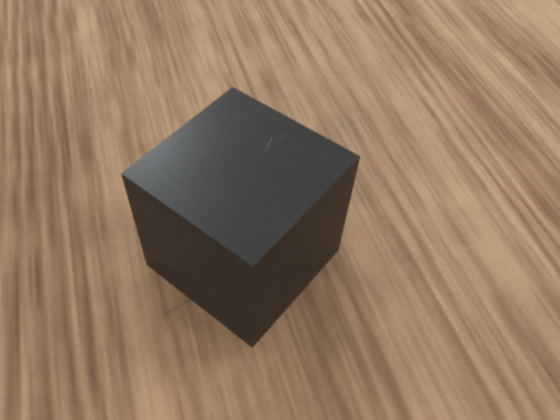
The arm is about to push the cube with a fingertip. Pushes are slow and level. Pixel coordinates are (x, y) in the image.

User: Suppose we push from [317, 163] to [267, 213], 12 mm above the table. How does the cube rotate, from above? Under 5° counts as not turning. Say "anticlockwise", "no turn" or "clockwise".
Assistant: no turn
